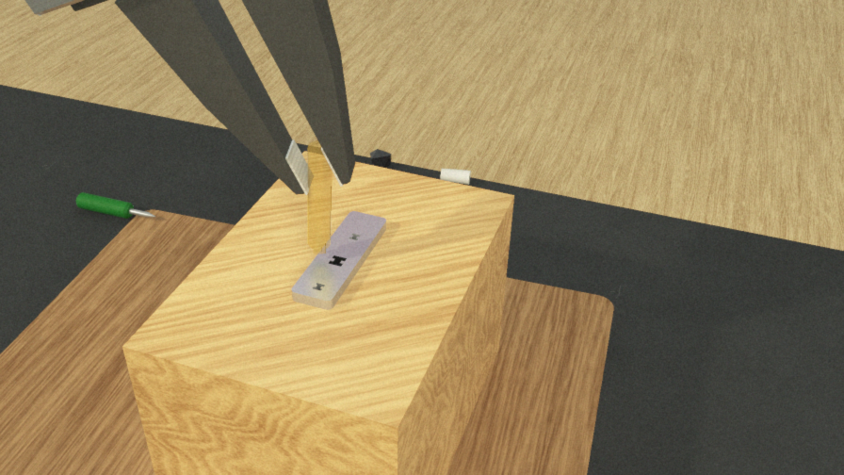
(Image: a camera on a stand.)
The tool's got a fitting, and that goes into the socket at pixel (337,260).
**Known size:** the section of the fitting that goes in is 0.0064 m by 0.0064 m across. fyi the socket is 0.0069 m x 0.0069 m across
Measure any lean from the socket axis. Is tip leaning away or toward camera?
away
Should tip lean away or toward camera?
toward
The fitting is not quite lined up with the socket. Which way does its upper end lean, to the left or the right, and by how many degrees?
To the right, 3°
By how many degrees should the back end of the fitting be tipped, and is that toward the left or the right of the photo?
3°, toward the left.
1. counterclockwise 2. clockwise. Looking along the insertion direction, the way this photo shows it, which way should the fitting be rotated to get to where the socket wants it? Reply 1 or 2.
2
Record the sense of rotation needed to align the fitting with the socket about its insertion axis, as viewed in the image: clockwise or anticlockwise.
clockwise
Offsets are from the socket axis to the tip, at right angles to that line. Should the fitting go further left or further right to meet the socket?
right
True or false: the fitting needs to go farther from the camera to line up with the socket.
False
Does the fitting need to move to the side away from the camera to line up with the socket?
No
